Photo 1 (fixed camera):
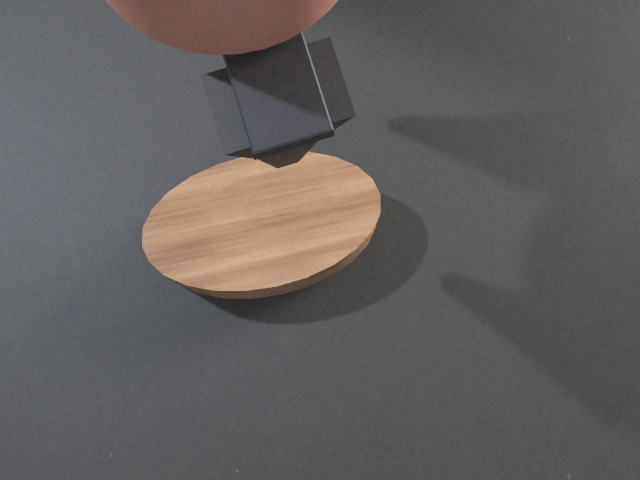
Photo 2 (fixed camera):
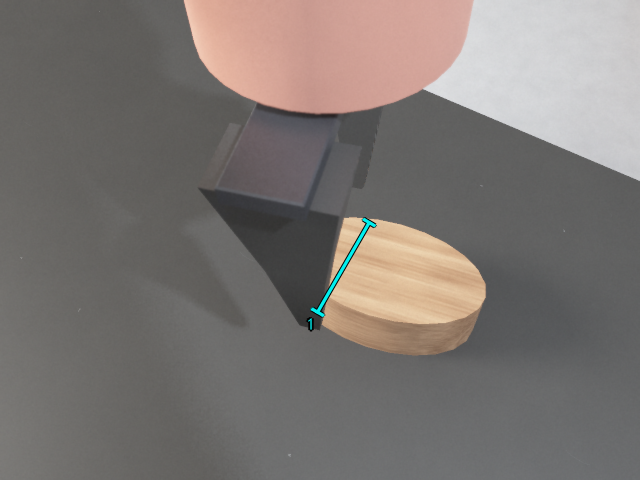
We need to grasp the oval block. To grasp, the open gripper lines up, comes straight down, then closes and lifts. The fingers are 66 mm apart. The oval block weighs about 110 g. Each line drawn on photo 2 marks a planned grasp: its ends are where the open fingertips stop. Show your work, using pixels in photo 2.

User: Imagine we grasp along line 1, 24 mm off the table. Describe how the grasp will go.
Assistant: Open fingertips: [317, 312] and [369, 222]
Way in: clear.
The fingers overlap it by 14 mm from their tips.
Width at the pads: 54 mm
Once gripped, the pads press on it about 15° from head-on.
Weight: about 110 g
Center of mass: [383, 285], 24 mm horizontally from the middle of where it's gripped
The pads can hold that.
Answer: It's held firmly, and lifts cleanly.
